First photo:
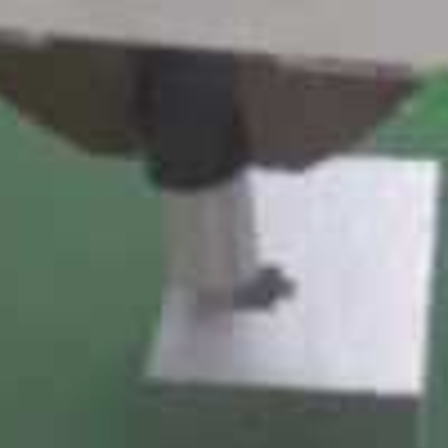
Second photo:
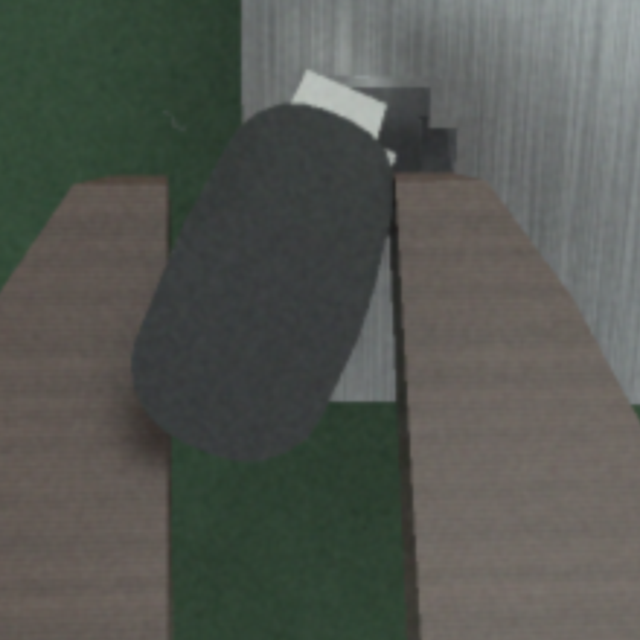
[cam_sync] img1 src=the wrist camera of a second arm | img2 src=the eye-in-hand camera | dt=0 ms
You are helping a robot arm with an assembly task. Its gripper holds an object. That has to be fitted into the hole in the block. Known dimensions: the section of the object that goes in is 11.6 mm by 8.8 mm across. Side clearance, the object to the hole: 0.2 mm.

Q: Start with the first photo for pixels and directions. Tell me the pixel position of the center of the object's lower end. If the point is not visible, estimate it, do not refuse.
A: (216, 276)
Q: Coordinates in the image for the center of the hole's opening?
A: (253, 287)
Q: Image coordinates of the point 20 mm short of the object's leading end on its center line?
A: (199, 134)
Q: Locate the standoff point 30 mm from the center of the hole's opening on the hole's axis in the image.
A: (249, 83)
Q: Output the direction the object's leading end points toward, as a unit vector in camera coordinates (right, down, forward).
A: [0.10, 0.96, 0.25]
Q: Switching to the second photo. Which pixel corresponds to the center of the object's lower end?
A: (318, 152)
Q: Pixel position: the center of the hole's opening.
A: (383, 158)
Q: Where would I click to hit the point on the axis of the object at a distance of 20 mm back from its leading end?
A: (285, 238)
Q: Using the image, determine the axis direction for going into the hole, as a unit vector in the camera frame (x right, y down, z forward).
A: [-0.02, -0.47, 0.88]
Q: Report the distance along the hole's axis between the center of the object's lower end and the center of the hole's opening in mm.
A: 1 mm
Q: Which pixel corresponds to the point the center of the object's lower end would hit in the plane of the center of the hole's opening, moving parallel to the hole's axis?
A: (318, 147)
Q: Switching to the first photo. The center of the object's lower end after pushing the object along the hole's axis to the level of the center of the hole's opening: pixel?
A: (216, 282)
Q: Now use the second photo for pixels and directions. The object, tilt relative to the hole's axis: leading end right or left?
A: right
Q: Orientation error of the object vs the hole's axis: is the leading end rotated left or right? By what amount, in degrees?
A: 6° right
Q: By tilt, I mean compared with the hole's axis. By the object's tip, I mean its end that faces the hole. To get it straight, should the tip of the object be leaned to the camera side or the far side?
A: Lean it 7° to the camera side.
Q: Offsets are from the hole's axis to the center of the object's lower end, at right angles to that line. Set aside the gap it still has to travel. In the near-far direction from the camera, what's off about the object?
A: It's too near the camera.
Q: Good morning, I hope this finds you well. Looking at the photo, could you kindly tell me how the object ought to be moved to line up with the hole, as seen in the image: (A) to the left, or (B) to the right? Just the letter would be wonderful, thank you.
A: B
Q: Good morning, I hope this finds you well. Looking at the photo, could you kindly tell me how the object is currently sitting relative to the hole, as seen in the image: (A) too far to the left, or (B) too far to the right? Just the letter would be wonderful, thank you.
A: A
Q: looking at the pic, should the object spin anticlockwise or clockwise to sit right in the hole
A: anticlockwise
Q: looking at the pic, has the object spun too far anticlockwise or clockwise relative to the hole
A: clockwise
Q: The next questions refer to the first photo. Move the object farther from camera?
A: No
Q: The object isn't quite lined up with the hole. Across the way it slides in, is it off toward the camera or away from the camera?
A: away
